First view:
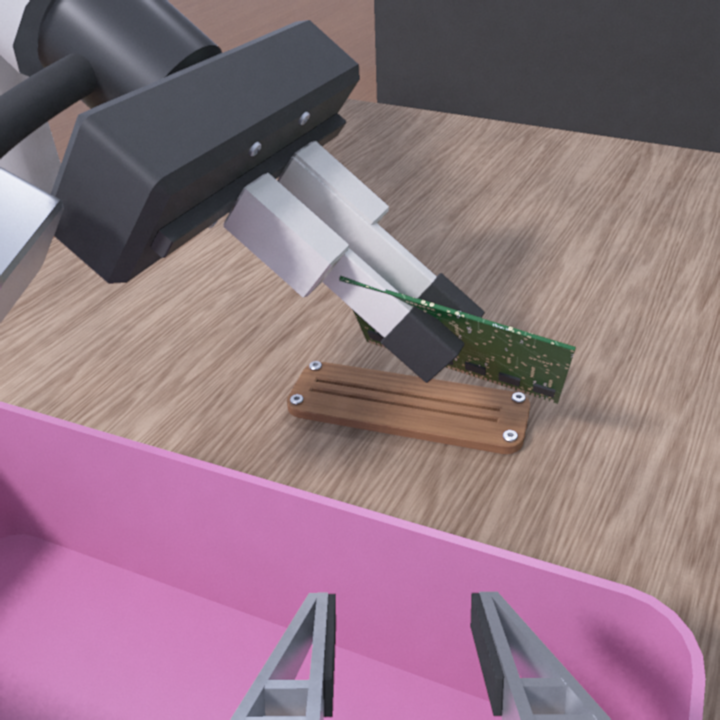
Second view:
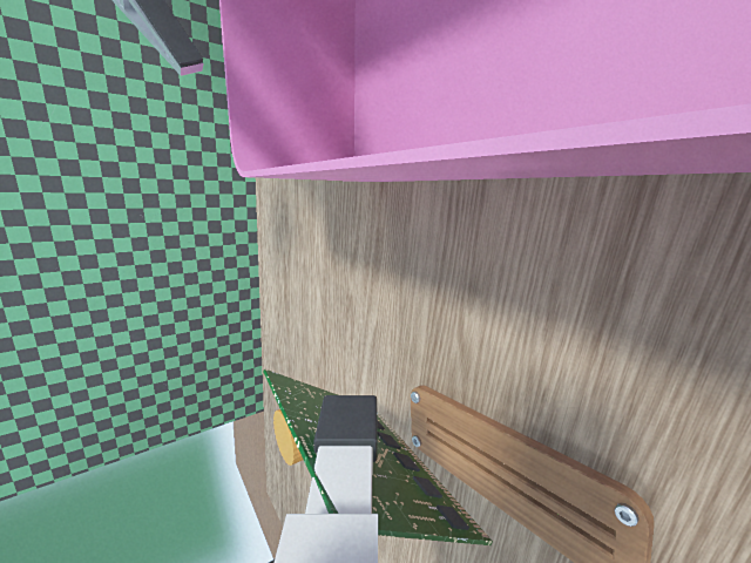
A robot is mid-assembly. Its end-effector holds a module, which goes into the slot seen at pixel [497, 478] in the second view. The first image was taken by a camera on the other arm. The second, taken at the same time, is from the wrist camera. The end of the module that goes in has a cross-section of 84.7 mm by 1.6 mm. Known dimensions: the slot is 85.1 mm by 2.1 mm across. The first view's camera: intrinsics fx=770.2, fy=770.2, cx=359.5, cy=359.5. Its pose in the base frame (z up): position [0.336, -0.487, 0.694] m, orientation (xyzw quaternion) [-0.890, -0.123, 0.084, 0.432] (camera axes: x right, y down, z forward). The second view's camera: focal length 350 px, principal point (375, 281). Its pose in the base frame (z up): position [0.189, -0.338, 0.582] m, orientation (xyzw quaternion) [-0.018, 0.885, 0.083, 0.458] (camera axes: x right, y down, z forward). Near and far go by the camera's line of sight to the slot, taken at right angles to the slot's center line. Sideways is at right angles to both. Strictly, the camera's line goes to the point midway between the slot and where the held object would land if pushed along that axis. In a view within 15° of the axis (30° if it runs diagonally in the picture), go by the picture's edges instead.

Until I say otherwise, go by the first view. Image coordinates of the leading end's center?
(459, 370)

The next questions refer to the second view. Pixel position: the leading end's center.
(418, 460)

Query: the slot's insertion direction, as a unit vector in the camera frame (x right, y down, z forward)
[0.81, -0.13, 0.57]

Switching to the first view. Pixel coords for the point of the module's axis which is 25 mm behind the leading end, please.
(457, 351)

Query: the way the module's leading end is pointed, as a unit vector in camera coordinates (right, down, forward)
[0.16, 0.31, 0.94]

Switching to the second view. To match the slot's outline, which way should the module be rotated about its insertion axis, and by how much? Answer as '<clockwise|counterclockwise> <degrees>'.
counterclockwise 8

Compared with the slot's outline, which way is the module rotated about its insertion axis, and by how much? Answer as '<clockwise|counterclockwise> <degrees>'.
clockwise 8

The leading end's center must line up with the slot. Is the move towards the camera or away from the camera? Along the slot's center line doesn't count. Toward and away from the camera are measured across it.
towards

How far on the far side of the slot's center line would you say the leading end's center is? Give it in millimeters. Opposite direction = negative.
13.2

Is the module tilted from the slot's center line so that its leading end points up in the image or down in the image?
down

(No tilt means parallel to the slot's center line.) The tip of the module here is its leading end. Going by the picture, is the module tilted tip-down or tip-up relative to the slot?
tip-down

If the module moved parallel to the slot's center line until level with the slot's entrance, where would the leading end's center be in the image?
(452, 441)

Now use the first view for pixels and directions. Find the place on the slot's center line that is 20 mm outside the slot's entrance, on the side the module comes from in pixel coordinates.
(405, 358)

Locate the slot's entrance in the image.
(405, 393)

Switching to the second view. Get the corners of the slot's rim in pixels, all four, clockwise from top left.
(428, 431), (606, 547), (606, 552), (428, 435)

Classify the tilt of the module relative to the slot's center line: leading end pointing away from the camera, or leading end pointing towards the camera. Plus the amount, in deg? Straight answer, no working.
25° away

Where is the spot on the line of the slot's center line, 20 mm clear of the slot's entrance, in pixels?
(465, 501)

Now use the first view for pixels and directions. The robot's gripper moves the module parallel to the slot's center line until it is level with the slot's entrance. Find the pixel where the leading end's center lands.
(457, 408)
